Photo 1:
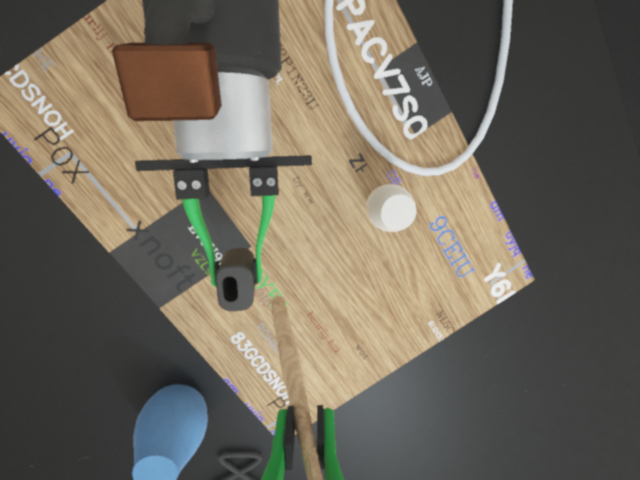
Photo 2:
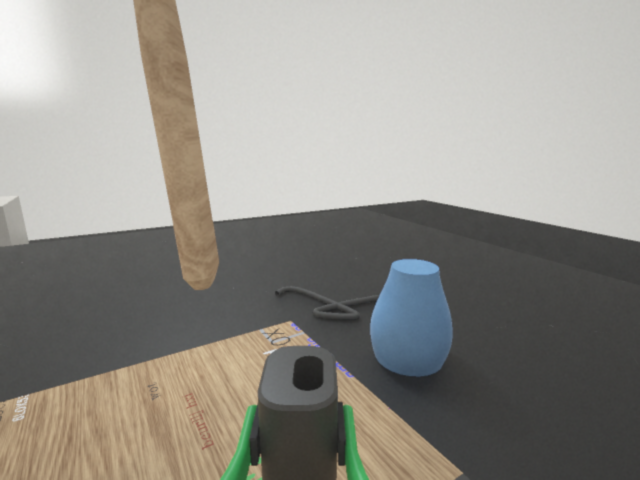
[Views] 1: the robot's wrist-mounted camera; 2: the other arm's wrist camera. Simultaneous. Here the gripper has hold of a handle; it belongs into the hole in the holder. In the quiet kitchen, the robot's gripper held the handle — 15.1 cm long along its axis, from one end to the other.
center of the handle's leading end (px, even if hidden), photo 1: (278, 306)
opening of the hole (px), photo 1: (230, 289)
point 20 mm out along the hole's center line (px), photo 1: (226, 303)
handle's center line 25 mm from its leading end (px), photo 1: (282, 326)
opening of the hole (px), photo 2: (308, 372)
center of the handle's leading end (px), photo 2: (204, 282)
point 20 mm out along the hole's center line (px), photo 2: (307, 309)
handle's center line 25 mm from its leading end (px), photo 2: (188, 193)
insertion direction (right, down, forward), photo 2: [0.00, 0.97, 0.26]
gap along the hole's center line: 28 mm
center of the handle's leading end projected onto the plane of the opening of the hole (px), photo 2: (212, 370)
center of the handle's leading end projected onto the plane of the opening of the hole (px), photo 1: (277, 286)
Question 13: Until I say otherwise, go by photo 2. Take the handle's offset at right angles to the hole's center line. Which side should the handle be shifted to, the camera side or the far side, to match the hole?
The camera side, 6 mm.
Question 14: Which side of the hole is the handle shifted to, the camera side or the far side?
The far side, 6 mm.
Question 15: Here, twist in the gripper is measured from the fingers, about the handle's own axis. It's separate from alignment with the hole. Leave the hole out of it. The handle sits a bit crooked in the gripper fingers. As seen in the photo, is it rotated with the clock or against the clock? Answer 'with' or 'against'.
against
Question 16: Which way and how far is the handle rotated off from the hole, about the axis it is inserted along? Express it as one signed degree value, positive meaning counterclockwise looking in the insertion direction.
+4°
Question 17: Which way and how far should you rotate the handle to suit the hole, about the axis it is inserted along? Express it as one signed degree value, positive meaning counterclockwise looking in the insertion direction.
-4°
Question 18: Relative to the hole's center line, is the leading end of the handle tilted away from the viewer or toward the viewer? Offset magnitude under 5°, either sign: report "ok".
ok
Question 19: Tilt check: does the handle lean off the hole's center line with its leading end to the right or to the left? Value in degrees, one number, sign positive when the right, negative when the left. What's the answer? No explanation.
4
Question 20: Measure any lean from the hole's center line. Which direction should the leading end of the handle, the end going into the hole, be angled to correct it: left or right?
left
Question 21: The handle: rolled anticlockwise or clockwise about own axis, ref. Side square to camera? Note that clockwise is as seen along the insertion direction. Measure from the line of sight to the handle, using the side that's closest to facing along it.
clockwise
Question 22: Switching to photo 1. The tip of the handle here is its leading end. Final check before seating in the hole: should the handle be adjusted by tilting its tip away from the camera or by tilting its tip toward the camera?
It should be adjusted by tilting its tip 3° toward the camera.
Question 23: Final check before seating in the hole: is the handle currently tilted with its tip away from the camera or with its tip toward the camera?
It is tilted with its tip 3° away from the camera.
